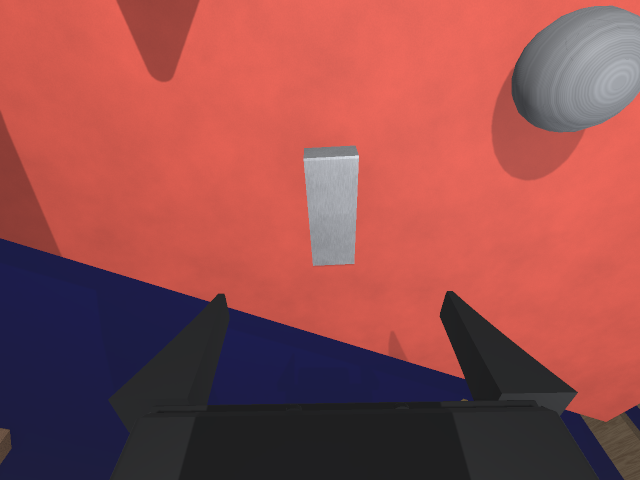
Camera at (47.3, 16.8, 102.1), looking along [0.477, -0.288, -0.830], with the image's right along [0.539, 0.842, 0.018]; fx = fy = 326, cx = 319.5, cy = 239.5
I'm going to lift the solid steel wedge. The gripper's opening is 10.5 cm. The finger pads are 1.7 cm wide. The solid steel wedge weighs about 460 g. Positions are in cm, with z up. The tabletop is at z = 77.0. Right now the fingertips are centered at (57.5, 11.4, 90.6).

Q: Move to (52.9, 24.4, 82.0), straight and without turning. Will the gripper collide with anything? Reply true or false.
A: true

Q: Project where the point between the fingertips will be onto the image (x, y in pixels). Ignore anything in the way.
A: (494, 35)

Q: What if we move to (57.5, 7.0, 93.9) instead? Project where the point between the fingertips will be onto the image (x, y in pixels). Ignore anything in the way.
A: (254, 398)

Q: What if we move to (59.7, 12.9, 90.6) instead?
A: (383, 319)

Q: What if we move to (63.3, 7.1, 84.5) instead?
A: (321, 315)

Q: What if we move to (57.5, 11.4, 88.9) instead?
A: (333, 281)
